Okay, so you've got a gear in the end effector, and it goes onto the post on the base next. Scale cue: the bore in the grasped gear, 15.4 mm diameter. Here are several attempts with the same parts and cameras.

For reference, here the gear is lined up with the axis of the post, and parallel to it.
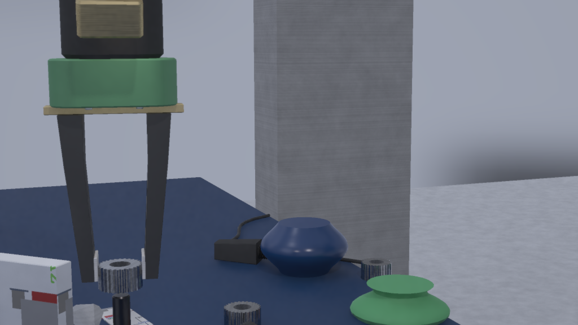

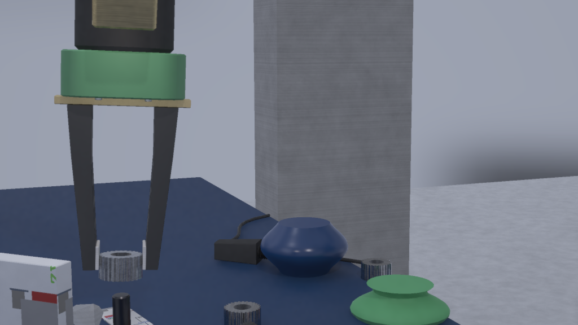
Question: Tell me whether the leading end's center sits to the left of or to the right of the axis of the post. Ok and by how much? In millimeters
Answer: right, 0.2 mm
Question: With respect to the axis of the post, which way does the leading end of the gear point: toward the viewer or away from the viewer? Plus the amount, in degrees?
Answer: toward, 4°
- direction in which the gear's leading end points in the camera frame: [-0.02, 1.00, 0.07]

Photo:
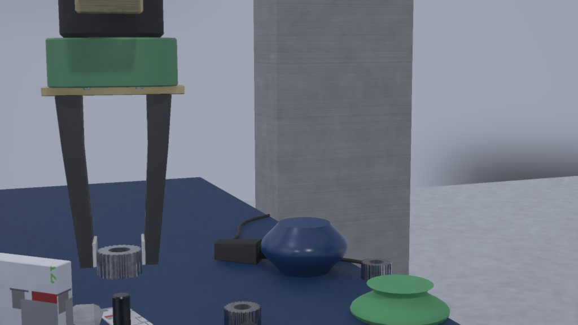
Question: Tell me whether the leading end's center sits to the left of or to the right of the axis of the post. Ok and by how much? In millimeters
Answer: left, 0.1 mm
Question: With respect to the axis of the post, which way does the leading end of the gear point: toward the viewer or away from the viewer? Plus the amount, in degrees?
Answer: toward, 1°
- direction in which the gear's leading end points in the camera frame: [0.01, 0.99, 0.13]

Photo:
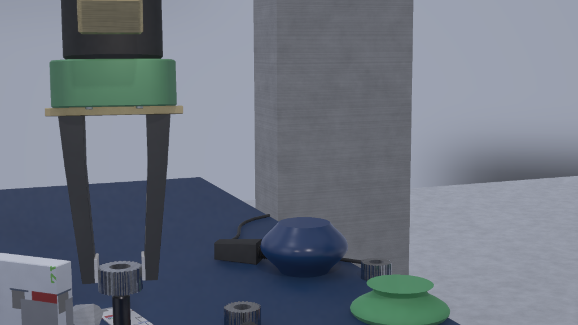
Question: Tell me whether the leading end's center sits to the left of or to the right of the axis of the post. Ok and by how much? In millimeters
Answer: left, 0.1 mm
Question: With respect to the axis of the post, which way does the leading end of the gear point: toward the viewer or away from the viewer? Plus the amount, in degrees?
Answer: 0°
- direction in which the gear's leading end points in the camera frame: [0.00, 0.99, 0.14]

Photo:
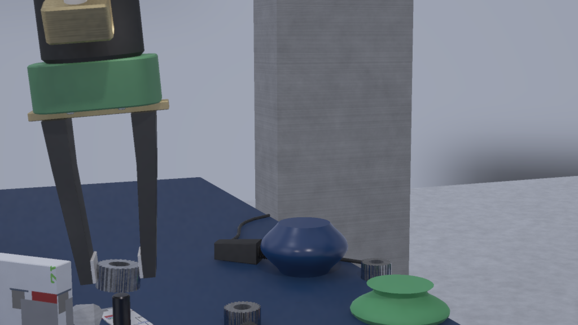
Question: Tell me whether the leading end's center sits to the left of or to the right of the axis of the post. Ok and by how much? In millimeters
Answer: left, 2.0 mm
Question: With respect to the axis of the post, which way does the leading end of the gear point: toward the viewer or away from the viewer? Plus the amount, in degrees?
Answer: toward, 2°
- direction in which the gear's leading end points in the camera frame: [-0.08, 0.99, 0.09]

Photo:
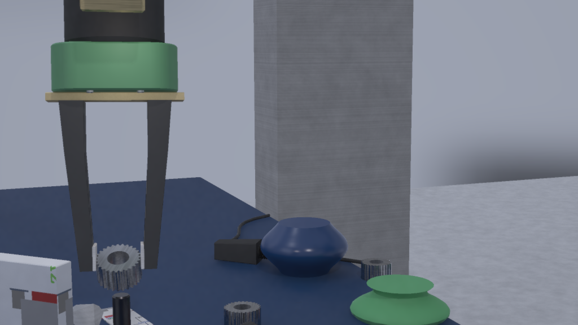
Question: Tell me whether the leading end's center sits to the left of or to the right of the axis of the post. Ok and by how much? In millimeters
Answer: left, 0.3 mm
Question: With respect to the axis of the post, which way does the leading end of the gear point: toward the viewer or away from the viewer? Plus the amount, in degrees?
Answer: away, 24°
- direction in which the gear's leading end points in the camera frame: [-0.03, 0.85, 0.53]

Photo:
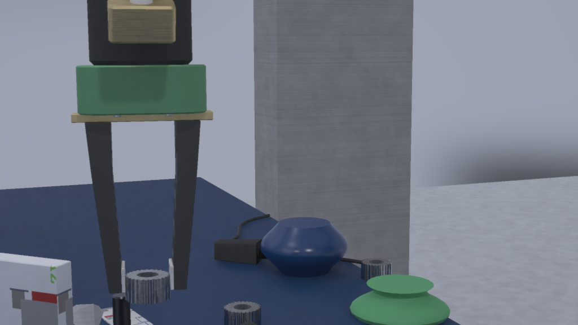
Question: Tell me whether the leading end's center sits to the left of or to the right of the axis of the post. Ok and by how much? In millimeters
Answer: right, 18.9 mm
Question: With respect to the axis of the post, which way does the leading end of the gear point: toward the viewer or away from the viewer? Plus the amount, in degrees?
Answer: toward, 2°
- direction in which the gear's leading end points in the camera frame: [-0.01, 0.99, 0.11]

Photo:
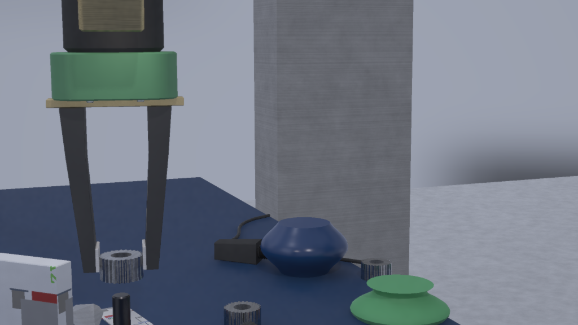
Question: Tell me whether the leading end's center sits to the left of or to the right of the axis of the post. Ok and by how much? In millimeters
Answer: right, 1.0 mm
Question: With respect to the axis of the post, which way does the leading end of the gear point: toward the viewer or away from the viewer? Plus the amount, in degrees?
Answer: 0°
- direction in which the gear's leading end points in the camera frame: [0.00, 0.99, 0.14]
